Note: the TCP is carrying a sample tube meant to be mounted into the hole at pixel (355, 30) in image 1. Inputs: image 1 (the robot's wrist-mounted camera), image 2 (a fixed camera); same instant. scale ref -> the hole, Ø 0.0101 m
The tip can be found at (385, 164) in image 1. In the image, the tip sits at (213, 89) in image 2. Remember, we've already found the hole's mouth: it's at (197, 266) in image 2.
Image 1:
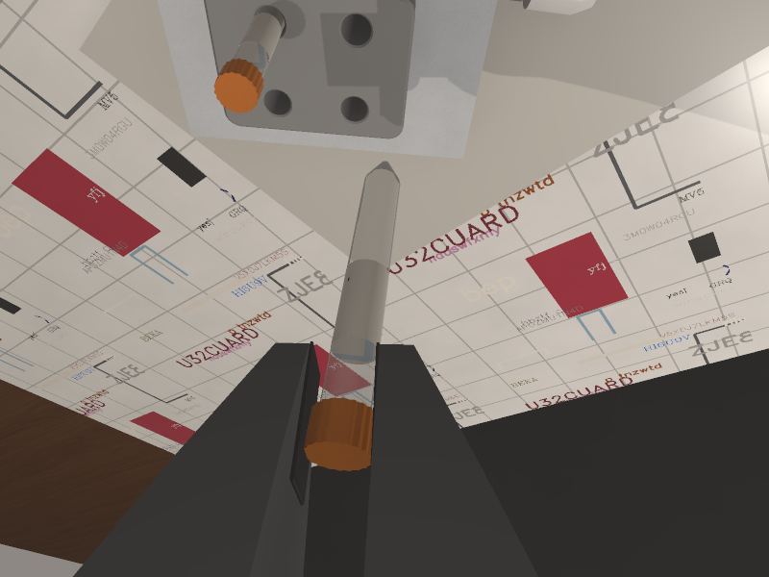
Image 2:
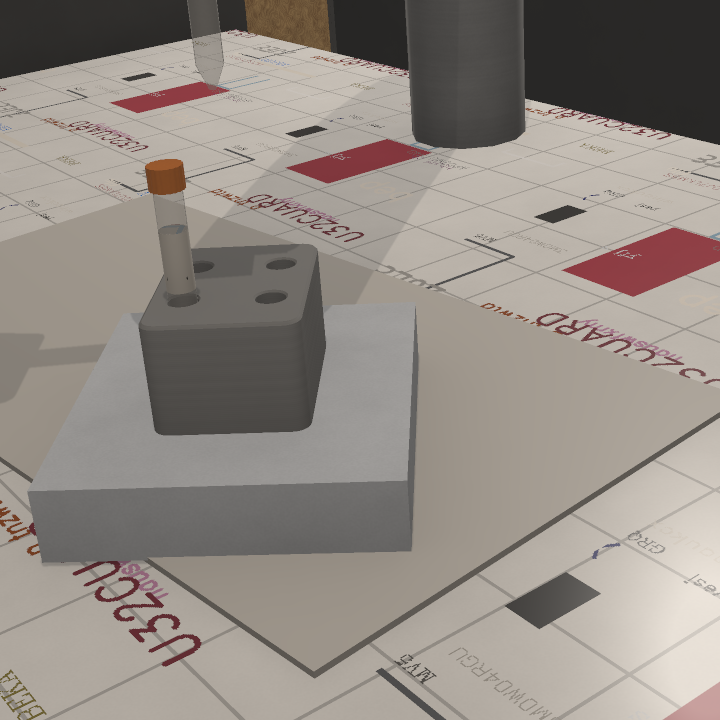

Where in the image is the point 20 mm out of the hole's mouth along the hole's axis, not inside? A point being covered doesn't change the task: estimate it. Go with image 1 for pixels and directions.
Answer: (350, 58)
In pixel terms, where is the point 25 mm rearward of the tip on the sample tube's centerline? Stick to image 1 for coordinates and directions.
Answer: (375, 226)
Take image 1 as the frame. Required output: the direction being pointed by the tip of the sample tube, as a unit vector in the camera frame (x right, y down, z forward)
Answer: [0.10, -0.75, 0.65]
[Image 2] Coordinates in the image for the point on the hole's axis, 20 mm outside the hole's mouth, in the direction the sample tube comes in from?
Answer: (190, 211)
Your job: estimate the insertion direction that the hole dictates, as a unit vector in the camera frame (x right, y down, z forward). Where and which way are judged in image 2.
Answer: [0.07, 0.90, 0.44]
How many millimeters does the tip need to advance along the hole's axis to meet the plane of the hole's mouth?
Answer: 57.8 mm
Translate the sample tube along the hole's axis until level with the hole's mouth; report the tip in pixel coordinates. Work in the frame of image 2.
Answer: (232, 251)
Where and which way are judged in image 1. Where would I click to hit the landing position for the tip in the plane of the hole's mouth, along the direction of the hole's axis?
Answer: (393, 64)
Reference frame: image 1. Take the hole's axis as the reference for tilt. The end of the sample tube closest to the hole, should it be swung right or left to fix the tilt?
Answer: It should be swung left.
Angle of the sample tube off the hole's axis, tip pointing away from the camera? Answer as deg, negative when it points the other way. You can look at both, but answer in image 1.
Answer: -0.4
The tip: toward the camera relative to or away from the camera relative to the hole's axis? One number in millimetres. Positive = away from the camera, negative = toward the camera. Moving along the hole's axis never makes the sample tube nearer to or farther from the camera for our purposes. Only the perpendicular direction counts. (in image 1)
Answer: +8.9
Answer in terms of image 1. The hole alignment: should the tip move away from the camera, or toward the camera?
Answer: Toward
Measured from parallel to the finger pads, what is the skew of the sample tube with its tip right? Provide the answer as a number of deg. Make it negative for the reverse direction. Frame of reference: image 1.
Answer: +4.0
